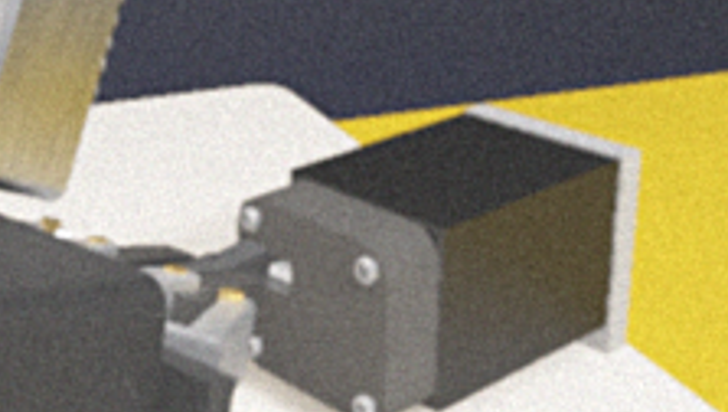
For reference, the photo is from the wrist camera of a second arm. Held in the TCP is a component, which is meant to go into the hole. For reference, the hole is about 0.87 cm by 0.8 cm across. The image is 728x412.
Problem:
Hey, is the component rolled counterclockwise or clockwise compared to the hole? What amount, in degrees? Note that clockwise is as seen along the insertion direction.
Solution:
Unclear from this view: somewhere between 26° clockwise and 10° counterclockwise. A closer look or another angle would help.

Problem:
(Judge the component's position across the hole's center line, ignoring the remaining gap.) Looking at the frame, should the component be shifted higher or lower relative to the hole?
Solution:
Lower

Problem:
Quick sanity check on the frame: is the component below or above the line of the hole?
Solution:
Above

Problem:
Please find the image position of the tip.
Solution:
[257, 258]

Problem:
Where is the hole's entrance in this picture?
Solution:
[278, 275]

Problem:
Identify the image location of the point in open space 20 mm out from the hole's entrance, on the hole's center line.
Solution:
[209, 301]

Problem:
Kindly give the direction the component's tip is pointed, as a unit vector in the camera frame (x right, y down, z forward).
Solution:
[0.67, -0.28, 0.69]

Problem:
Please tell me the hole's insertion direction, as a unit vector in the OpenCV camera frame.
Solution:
[0.75, -0.22, 0.62]

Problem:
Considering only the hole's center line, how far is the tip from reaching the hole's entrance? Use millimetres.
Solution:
6.0 mm

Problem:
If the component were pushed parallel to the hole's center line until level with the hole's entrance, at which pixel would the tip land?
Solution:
[277, 250]

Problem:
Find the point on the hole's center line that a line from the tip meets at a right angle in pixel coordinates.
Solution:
[258, 282]

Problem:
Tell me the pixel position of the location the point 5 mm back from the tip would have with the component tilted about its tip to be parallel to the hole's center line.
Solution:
[239, 264]
